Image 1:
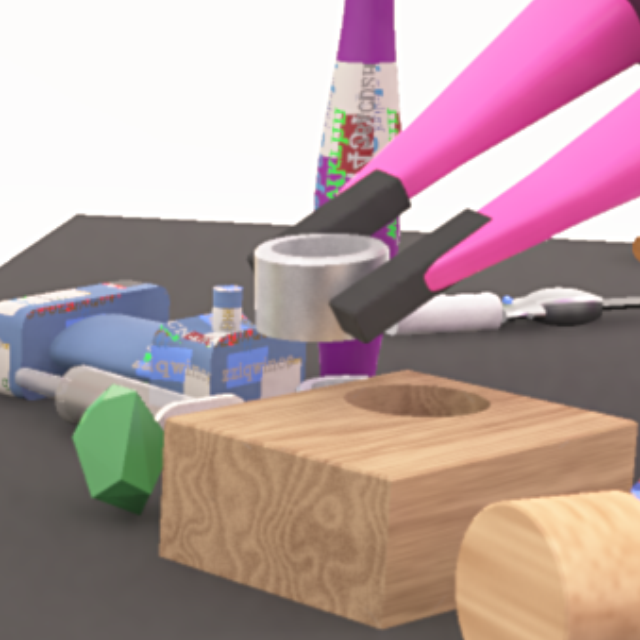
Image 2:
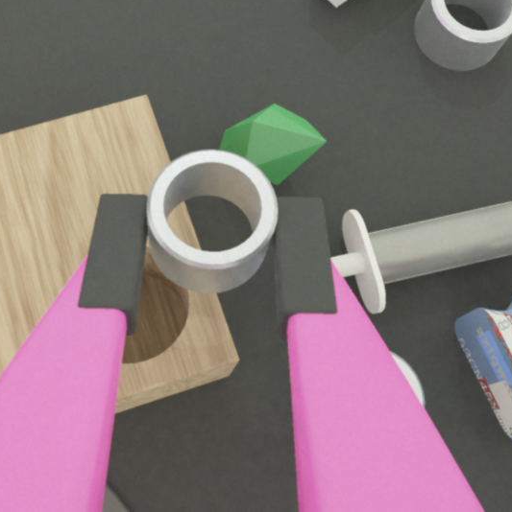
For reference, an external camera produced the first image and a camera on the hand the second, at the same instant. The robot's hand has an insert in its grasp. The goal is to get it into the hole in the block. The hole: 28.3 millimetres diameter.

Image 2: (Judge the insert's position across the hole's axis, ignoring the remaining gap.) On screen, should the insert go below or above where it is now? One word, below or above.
below
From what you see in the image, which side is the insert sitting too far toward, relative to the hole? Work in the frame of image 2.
The right
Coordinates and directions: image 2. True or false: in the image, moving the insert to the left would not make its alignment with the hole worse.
True
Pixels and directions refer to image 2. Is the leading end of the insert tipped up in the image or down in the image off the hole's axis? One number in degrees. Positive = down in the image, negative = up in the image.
4
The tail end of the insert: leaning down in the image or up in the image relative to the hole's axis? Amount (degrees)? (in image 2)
4° up
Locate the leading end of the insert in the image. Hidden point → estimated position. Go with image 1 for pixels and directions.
(321, 325)
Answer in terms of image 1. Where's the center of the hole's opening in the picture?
(416, 400)
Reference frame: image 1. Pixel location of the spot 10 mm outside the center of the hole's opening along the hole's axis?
(420, 351)
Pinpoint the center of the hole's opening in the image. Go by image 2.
(127, 302)
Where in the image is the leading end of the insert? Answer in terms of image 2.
(208, 236)
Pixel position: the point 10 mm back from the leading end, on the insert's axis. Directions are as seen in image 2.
(210, 218)
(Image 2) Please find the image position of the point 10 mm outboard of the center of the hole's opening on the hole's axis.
(126, 291)
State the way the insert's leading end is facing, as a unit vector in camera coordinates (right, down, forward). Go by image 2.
[-0.04, 0.35, 0.93]
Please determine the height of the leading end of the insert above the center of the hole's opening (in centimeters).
1.25
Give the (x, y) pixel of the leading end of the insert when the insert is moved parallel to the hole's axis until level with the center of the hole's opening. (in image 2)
(204, 252)
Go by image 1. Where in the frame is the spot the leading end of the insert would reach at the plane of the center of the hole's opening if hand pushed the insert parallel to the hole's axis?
(318, 385)
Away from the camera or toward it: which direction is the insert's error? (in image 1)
Away from the camera.
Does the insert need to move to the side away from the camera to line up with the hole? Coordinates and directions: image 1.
No
